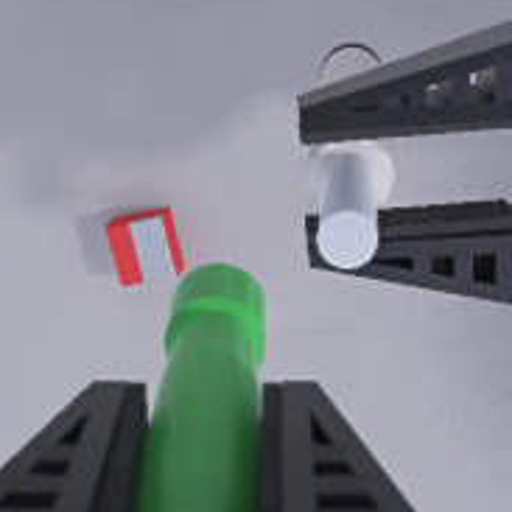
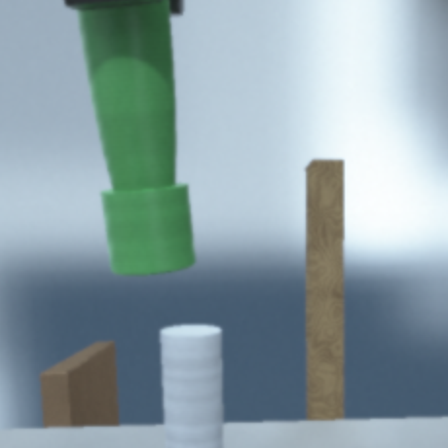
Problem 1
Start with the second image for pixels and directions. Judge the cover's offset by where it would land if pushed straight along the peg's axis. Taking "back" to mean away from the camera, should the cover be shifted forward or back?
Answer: forward
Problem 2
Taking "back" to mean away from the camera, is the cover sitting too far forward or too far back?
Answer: too far back
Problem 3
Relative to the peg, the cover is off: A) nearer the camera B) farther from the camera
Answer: B
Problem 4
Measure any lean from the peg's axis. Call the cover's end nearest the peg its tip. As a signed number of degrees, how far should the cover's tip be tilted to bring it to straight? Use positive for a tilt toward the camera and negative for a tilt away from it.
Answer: +3°
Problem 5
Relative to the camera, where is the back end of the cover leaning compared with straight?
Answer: Toward the camera
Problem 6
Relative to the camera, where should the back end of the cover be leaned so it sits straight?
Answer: Away from the camera
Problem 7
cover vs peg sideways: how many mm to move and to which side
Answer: 4.7 mm, right
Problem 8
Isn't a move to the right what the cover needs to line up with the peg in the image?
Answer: Yes
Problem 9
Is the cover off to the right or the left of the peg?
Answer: It's off to the left.
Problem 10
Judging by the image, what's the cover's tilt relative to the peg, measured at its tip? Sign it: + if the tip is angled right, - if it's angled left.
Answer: 4°
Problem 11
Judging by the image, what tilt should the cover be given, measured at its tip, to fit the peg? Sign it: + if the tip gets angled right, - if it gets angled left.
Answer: -4°
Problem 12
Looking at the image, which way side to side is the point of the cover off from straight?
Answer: Right
